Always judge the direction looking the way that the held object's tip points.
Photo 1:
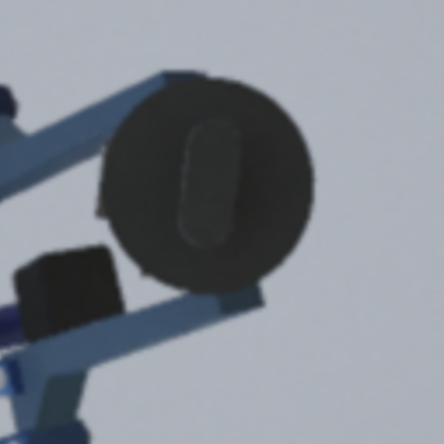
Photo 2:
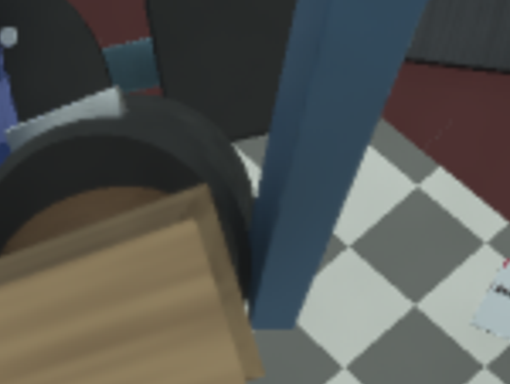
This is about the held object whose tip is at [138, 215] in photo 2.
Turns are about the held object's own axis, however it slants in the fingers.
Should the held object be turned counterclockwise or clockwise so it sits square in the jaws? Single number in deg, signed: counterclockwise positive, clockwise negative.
-20
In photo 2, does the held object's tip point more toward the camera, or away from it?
away
